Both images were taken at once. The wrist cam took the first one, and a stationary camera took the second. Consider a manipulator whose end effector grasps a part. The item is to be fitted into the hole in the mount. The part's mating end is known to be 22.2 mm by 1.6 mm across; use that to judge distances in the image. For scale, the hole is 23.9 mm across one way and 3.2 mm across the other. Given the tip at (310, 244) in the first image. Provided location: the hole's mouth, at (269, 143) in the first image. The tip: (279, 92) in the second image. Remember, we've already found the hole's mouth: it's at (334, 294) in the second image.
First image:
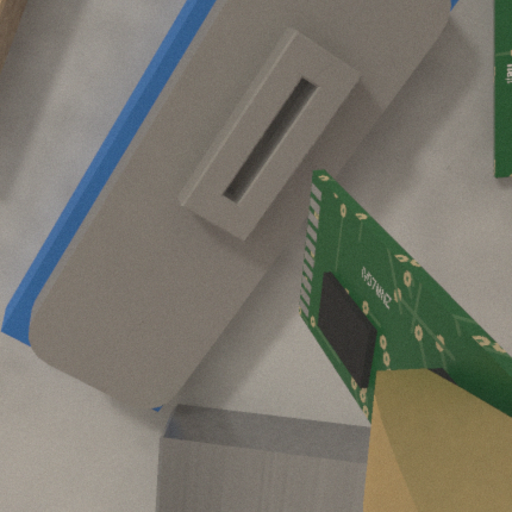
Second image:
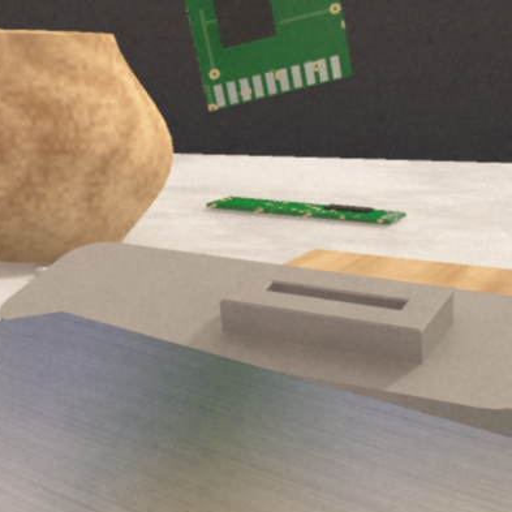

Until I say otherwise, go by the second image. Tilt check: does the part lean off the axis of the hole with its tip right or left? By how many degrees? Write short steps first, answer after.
Tip at (279, 92)
10 mm back along its center line: (268, 32)
If it were straight, that would be at (274, 28)
The difference has a component of 6.4 px left
At about 6.75 px/mm, that's 6.4 / 6.75 = 0.9 mm
Its tail end leans asin(0.9 / 10) = 5° that way, so its tip points right
So: 5° right
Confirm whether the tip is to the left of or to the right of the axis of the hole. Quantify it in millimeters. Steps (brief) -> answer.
Tip at (279, 92), hole at (334, 294)
Gap along the axis ≈ 35.4 mm
Pushed straight in, it lands at (295, 296)
Its miss has a component of 38.4 px left
Scale that way ≈ 6.16 px/mm
Offset = 38.4 / 6.16 = 6.2 mm
So: 6.2 mm left
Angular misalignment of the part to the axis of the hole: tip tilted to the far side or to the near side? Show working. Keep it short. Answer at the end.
If it were straight, the part would be seen about 71° from end-on
It's seen about 64° from end-on
Its tail end leans 71 - 64 = 7° to the near side, so its tip points to the far side
So: Far side
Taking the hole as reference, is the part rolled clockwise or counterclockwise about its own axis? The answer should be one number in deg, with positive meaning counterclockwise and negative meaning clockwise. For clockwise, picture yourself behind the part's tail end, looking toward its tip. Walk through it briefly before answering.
Across its tip, its midline runs from (208, 109) to (351, 74)
Matched to the hole, that would run from (215, 90) to (347, 94)
So it's rolled about 34° counterclockwise
So: +34
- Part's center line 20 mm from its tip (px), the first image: (366, 315)
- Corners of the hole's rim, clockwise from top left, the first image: (302, 77), (318, 87), (237, 204), (223, 195)
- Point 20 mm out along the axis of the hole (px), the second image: (326, 181)
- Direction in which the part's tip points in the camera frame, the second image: [0.24, 0.81, 0.54]
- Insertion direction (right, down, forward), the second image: [0.13, 0.88, 0.45]
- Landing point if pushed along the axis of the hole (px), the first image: (262, 178)
